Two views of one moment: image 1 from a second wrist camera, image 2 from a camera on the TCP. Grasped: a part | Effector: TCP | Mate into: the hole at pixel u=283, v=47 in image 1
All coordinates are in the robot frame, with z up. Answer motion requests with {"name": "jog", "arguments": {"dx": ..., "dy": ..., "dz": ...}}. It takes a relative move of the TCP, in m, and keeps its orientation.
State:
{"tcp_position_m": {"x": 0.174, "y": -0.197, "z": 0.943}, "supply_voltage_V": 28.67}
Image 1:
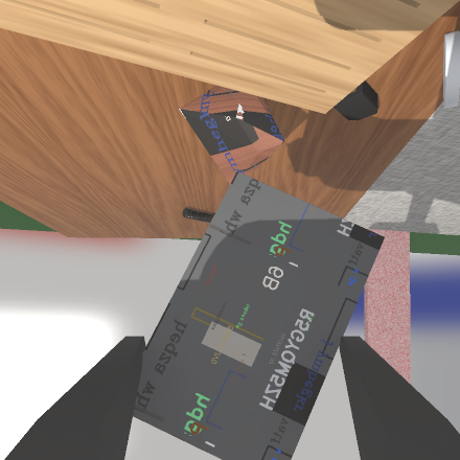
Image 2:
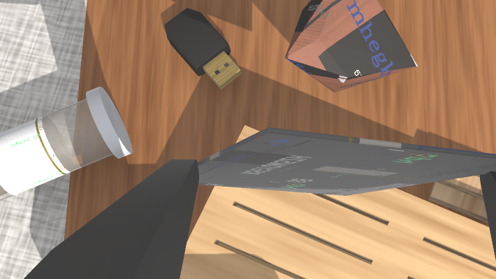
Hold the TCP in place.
{"name": "jog", "arguments": {"dx": 0.000, "dy": 0.000, "dz": 0.000}}
